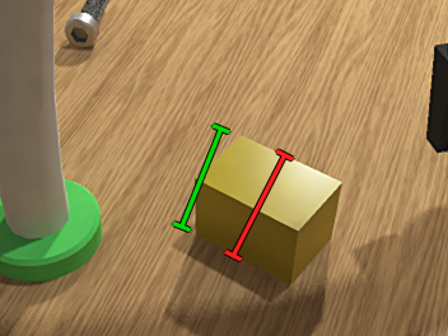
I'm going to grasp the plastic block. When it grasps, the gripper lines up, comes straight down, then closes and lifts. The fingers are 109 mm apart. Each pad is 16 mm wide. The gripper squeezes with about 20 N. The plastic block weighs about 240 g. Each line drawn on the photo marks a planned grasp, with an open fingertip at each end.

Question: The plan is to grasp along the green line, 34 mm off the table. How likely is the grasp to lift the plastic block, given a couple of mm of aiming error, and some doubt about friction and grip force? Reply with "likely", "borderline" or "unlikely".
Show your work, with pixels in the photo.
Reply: Open fingertips: [181, 226] and [221, 128]
Way in: clear.
The fingers overlap it by 22 mm from their tips.
They meet a corner or a slope.
That's too steep for friction to hold.
Answer: unlikely
